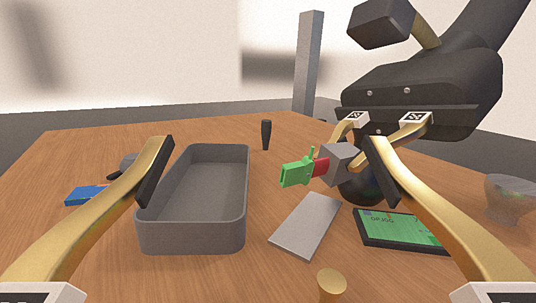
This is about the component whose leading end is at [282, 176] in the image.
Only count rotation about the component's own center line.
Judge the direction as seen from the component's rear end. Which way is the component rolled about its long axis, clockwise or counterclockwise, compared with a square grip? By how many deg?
22.3° counterclockwise

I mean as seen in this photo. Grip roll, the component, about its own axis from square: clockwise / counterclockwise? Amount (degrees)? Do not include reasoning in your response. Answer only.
22.3° clockwise

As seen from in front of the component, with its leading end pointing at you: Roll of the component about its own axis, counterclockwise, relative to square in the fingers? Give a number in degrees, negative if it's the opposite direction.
-22.3
